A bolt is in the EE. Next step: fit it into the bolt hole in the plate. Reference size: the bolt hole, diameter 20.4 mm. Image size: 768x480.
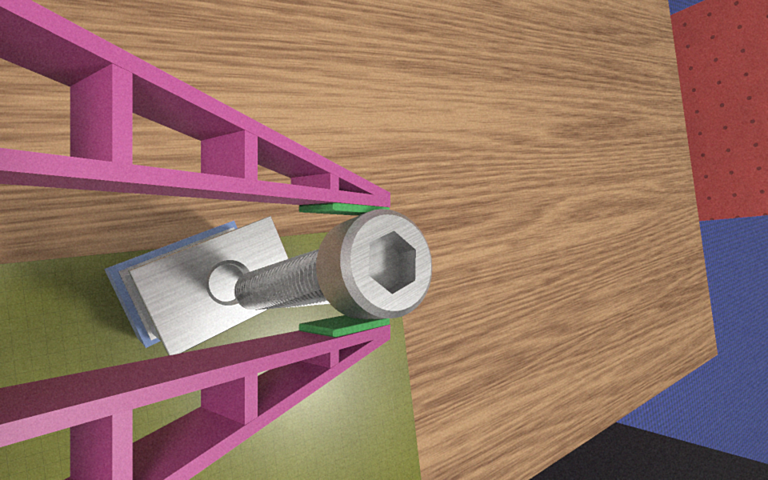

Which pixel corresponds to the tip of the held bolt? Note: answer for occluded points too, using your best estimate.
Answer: (252, 290)
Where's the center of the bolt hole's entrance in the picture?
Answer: (229, 282)
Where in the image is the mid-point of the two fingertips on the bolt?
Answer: (372, 265)
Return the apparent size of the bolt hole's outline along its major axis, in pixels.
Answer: 39 px
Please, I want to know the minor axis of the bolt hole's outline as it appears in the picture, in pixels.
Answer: 38 px
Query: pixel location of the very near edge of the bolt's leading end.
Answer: (235, 289)
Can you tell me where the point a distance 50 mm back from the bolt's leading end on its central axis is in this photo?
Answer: (289, 283)
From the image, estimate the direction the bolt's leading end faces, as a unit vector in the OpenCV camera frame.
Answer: [-0.54, 0.16, 0.82]
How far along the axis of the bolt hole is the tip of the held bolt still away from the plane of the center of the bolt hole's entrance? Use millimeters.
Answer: Unclear when looking along the axis: roughly 2 to 29 mm. A look from the side would settle it.
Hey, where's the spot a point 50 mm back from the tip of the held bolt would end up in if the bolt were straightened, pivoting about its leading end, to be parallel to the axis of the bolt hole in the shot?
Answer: (290, 294)
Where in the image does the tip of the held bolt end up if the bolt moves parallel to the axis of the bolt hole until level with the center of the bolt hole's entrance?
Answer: (241, 289)
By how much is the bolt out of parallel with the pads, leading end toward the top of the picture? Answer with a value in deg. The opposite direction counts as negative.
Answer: -9.0
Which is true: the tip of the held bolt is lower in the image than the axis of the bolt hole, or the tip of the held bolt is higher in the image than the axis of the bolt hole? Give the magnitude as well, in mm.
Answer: lower, 3.3 mm
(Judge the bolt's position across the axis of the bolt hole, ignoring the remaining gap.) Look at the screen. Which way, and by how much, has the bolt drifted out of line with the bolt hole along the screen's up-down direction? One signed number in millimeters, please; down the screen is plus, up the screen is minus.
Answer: +3.3 mm
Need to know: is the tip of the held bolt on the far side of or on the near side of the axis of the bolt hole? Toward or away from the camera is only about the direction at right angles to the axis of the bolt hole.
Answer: far side
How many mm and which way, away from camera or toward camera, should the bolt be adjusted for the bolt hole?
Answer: 6.6 mm toward the camera.
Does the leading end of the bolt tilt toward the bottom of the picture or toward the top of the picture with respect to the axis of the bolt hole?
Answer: down
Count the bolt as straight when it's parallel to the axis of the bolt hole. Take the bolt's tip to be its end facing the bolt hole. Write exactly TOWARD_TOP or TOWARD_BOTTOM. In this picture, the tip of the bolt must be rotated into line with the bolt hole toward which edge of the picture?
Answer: TOWARD_TOP
